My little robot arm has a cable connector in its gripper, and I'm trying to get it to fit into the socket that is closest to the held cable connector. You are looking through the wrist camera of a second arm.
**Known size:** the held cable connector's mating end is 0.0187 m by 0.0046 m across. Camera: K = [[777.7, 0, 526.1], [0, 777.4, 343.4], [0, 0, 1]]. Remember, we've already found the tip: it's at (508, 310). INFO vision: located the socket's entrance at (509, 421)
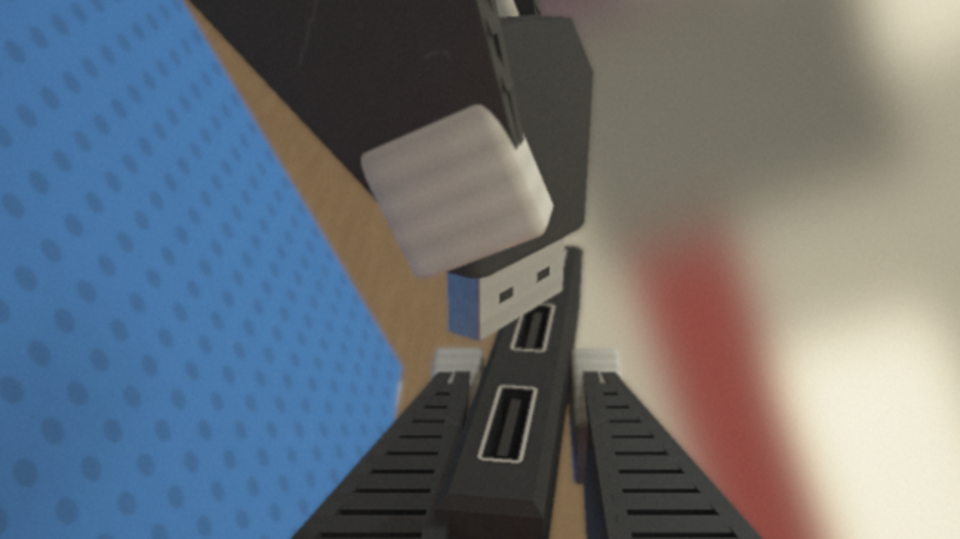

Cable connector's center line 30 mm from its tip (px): (512, 53)
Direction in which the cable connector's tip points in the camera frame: [-0.02, 0.90, 0.44]
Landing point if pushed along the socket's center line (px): (507, 441)
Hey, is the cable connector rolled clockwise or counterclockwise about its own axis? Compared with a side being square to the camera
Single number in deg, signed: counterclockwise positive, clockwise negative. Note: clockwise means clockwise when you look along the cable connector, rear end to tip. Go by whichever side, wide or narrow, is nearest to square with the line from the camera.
-33.2
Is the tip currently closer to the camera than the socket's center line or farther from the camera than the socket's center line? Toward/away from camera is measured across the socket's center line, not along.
Closer
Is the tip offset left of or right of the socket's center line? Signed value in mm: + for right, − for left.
0
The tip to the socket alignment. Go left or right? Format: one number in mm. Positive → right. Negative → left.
0
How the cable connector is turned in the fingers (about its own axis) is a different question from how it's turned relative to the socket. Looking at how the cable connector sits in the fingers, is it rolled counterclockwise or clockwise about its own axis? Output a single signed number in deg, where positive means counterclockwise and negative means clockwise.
-25.8
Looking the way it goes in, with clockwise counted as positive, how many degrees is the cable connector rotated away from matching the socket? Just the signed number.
+25.8
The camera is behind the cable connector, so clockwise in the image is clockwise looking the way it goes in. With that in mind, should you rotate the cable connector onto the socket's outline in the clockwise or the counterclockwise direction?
Rotate it in the counterclockwise direction.
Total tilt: 0.4°
